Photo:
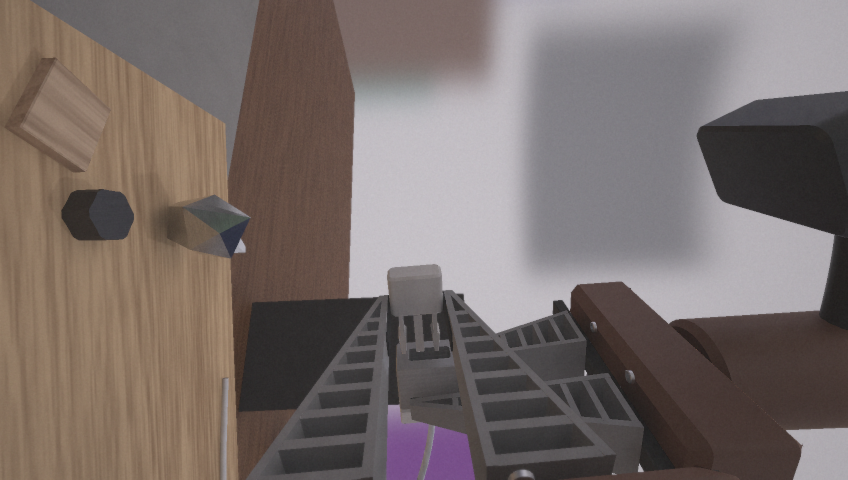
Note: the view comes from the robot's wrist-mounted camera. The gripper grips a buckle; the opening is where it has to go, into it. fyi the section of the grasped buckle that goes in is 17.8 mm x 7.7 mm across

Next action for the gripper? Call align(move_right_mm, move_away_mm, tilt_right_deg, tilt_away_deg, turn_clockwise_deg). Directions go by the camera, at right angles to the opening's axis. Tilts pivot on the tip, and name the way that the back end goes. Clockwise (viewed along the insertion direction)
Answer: align(3.8, -1.9, 0, 4, 0)
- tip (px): (420, 346)
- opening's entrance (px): (429, 353)
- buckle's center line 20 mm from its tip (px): (417, 308)
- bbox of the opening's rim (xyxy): [407, 345, 451, 361]
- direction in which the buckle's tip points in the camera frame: [0.06, 0.91, 0.41]
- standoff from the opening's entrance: 2.5 mm
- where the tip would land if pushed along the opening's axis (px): (420, 351)
